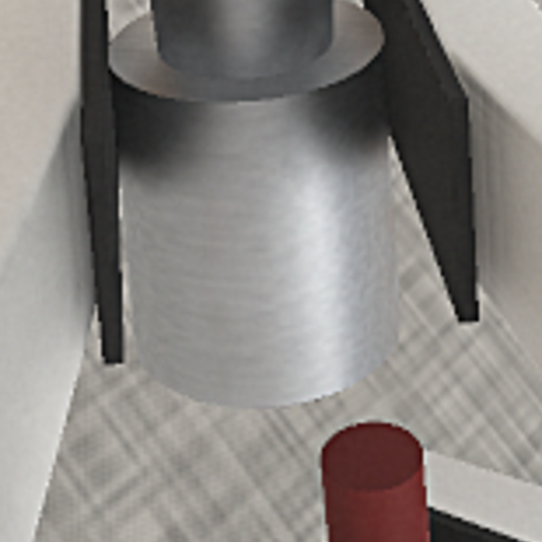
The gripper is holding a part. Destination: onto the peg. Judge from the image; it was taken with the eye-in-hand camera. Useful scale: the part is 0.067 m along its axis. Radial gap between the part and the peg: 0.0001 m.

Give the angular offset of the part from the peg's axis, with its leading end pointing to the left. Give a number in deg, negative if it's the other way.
+1
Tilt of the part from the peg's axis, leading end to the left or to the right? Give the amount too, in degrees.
1 degree left
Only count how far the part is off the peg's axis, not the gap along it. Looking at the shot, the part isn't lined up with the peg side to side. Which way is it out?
Left
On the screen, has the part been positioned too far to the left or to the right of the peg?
It has been positioned too far to the left.
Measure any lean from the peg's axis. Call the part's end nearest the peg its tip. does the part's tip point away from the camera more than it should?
no
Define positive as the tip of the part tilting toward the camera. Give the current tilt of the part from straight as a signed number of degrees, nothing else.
3
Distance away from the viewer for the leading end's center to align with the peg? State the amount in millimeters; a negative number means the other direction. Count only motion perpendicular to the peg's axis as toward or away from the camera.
-2.4
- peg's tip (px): (371, 455)
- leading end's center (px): (267, 330)
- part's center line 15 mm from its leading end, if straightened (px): (248, 147)
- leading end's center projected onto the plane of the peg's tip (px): (279, 443)
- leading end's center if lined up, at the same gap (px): (361, 341)
